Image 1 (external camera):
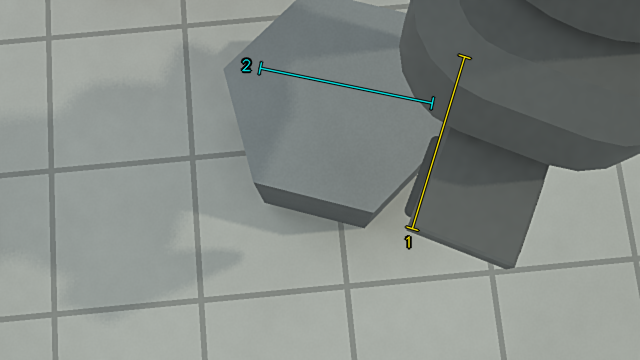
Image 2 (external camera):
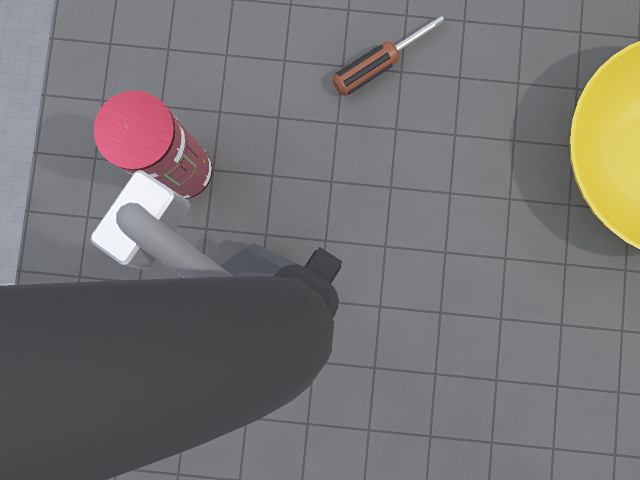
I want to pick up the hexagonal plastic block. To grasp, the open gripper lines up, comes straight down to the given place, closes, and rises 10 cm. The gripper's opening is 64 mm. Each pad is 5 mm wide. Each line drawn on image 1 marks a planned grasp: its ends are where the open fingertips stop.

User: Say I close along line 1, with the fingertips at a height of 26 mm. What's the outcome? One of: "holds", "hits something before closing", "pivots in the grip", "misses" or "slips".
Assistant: slips
